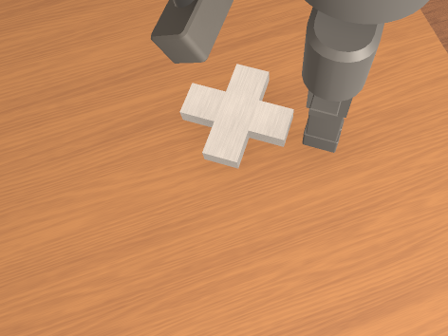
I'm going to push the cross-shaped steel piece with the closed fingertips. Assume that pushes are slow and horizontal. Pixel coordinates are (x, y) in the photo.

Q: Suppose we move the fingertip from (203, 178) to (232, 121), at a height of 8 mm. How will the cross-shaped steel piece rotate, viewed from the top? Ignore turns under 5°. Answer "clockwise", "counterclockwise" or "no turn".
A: no turn
